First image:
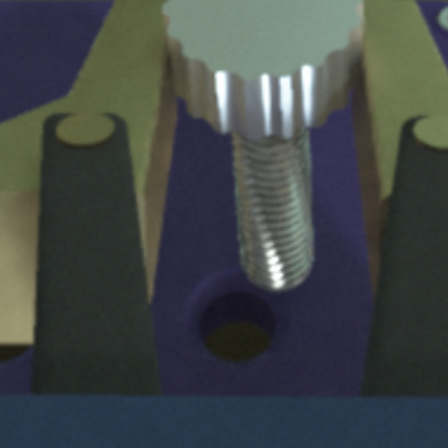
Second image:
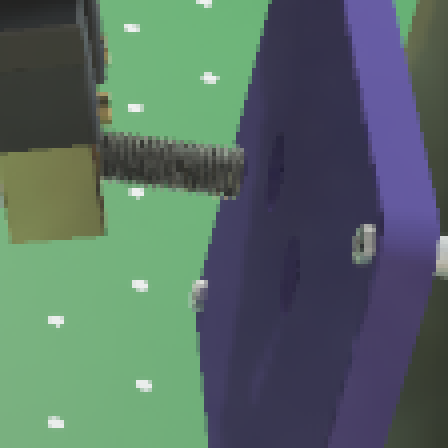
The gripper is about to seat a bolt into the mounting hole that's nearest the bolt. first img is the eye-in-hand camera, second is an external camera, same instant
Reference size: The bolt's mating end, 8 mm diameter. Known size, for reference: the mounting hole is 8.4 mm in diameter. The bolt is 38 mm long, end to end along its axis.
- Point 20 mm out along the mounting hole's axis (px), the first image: (234,188)

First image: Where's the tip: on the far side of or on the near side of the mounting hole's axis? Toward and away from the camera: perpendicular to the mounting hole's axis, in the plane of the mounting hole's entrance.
Far side

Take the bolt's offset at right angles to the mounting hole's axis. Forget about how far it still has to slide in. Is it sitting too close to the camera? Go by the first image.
No
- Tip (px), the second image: (239,174)
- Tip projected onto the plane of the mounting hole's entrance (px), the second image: (267,177)
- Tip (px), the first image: (277,259)
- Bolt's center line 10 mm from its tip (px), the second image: (170,164)
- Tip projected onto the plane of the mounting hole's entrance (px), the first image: (277,283)
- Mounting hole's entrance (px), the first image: (237,315)

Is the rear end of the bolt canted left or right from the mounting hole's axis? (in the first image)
Left
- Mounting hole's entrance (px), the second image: (275,172)

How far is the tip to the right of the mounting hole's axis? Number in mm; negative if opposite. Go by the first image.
4.4

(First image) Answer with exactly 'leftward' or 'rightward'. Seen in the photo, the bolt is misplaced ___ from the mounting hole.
rightward
